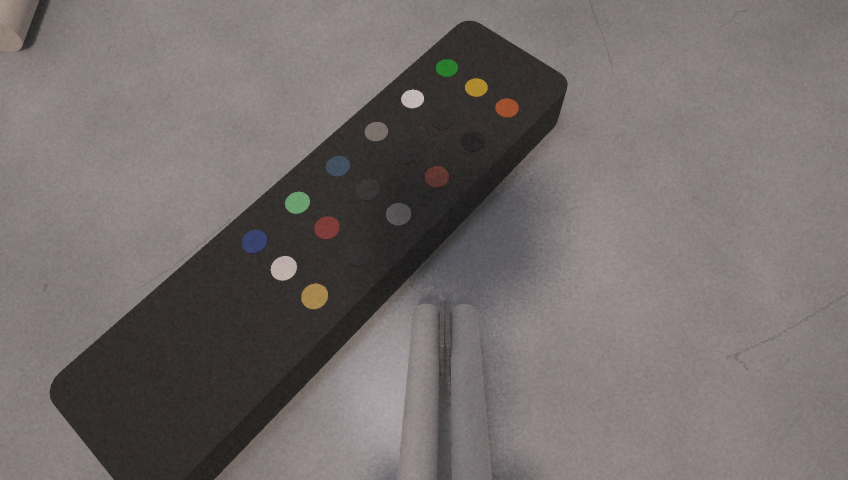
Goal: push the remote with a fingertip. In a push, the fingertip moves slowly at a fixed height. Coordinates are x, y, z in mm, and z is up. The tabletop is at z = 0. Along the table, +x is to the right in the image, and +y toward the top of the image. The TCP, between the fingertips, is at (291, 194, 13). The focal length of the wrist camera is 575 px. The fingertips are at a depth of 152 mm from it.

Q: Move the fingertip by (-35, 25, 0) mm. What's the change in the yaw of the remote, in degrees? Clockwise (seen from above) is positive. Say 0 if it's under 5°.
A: 19

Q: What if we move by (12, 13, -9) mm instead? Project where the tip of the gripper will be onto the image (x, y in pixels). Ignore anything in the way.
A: (487, 282)

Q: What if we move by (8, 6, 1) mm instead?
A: (475, 293)

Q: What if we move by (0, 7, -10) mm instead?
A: (443, 303)

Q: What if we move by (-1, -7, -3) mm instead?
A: (440, 345)
